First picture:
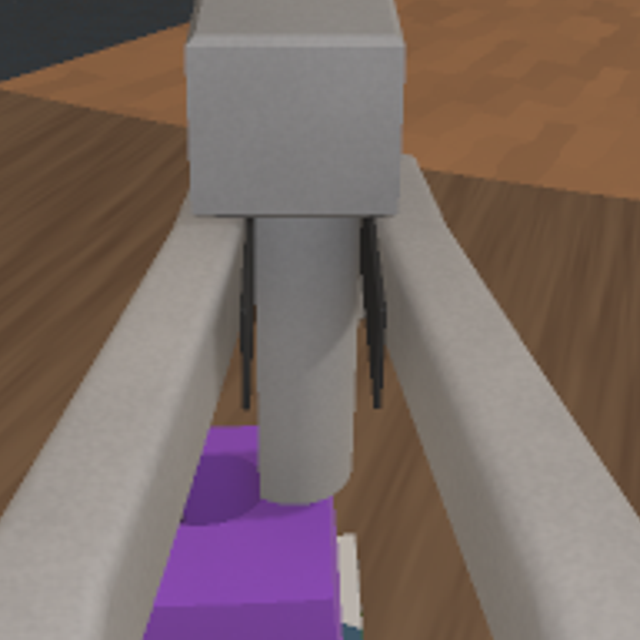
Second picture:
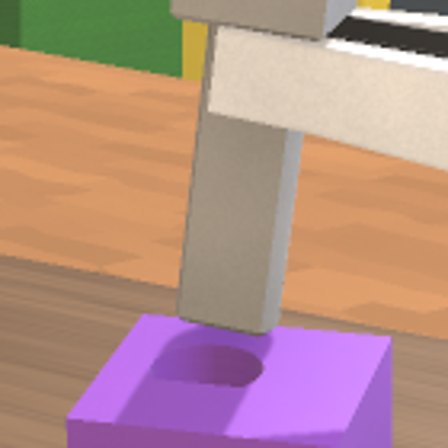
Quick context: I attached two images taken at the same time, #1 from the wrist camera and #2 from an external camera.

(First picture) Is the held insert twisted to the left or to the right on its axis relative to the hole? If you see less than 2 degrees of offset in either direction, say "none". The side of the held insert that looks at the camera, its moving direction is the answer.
none
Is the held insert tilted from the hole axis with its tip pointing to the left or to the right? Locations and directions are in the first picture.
left
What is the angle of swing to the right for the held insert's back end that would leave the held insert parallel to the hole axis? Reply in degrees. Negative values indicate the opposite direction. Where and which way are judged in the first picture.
-4
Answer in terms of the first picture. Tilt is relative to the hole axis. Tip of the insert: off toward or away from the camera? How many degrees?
Away, 8°
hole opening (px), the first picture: (206, 488)
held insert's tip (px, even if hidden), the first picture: (293, 469)
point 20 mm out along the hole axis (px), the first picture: (188, 376)
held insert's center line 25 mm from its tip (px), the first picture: (294, 336)
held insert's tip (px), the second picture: (226, 321)
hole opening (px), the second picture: (206, 368)
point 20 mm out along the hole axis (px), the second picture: (202, 250)
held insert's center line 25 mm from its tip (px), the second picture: (244, 173)
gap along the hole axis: 2 mm
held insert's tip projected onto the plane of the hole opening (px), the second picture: (226, 334)
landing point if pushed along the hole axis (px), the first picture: (295, 481)
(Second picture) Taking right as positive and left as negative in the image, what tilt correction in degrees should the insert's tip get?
8°
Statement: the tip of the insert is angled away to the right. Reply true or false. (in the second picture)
false
